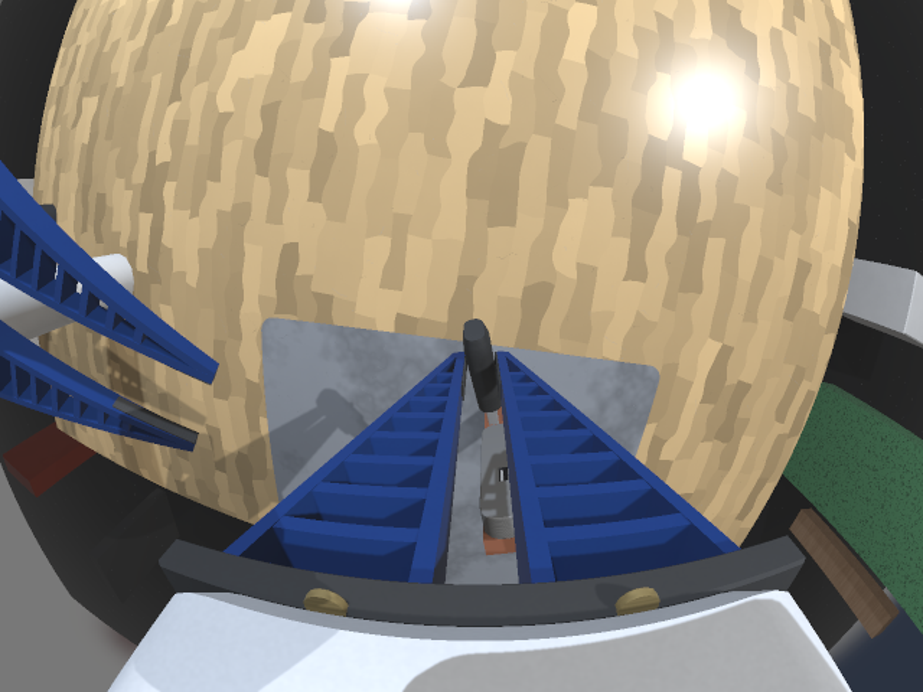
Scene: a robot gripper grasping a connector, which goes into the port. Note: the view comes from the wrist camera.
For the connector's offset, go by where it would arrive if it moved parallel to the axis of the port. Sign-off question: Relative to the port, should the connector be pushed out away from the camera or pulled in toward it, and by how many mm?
Out away from the camera, 5.6 mm

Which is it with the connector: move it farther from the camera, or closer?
Move it farther from the camera, 5.6 mm.

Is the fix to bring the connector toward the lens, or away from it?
Away from the lens, 5.6 mm.

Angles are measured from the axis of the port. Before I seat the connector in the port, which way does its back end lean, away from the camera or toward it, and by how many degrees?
Toward the camera, by 27 degrees.

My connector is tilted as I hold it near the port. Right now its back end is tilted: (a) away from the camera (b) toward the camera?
b
